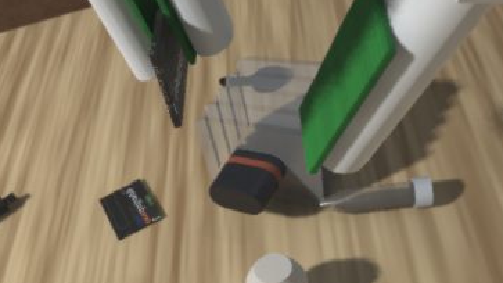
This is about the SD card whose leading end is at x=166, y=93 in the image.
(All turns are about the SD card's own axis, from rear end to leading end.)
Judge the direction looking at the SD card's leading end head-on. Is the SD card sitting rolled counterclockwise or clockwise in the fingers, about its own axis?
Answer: clockwise

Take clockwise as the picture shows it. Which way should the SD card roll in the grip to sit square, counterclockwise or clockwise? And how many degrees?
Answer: 10° counterclockwise

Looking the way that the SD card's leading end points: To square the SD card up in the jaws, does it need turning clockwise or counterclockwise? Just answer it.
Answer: clockwise

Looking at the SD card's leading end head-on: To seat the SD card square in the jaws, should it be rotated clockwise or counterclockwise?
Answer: counterclockwise
